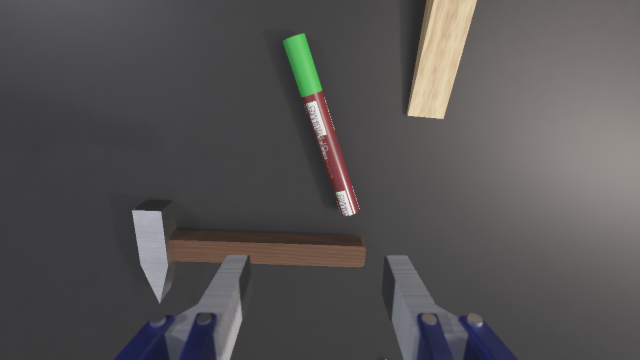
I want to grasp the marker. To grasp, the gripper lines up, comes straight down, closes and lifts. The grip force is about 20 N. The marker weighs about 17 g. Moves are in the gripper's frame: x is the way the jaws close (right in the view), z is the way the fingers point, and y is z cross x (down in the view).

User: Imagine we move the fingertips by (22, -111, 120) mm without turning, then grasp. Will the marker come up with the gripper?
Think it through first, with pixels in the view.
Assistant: Open fingertips: (305, 38) and (391, 39)
Their height above the table: 7 mm
Way in: a finger hits the marker at (298, 52).
Answer: No

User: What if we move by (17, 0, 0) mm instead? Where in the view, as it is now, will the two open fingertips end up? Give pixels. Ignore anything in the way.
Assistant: (289, 274) and (420, 274)

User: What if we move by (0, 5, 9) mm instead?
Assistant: (255, 271) and (378, 271)

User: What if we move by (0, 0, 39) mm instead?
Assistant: (265, 234) and (370, 234)

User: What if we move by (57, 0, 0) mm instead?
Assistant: (375, 274) and (505, 274)

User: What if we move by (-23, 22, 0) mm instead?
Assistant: (206, 312) and (332, 312)

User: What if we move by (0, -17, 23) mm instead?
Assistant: (257, 219) and (376, 219)

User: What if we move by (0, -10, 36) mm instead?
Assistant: (263, 220) and (371, 220)

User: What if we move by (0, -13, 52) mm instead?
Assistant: (266, 204) and (367, 204)
